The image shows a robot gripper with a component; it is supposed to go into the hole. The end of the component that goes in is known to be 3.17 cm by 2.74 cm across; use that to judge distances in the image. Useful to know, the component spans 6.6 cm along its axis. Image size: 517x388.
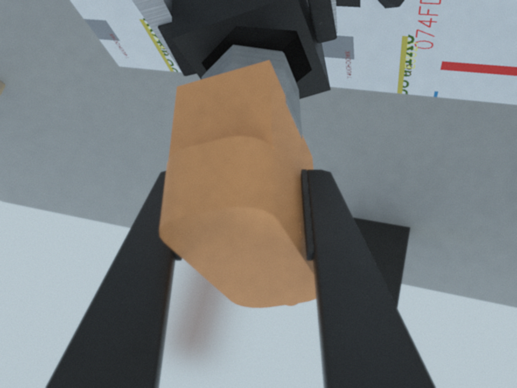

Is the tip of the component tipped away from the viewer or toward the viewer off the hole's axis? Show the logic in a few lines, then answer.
If it were straight, the component would be seen about 48° from end-on
It's seen about 43° from end-on
Its back end leans 48 - 43 = 5° toward the viewer, so its tip points away from the viewer
=> Away

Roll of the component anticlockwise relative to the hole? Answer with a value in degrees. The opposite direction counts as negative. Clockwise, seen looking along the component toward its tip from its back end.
-1

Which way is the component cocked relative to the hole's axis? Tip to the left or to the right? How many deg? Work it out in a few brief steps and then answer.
Tip at [250, 80]
50 mm back along its center line: [251, 212]
If it were straight, that would be at [263, 219]
The difference has a component of 11.6 px to the left
At about 3.7 px/mm, that's 11.6 / 3.7 = 3.1 mm
Its back end leans asin(3.1 / 50) = 4° that way, so its tip points to the right
=> 4° right

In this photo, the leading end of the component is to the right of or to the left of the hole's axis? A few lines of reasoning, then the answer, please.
Tip at [250, 80], hole at [257, 66]
Gap along the axis ≈ 4.5 mm
Pushed straight in, it lands at [249, 69]
Its miss has a component of 8.2 px to the left
Scale that way ≈ 3.06 px/mm
Offset = 8.2 / 3.06 = 2.7 mm
=> Left

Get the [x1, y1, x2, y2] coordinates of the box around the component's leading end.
[206, 45, 294, 109]

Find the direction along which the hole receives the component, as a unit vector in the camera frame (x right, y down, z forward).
[-0.08, -0.87, 0.48]

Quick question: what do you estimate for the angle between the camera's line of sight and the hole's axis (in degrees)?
47
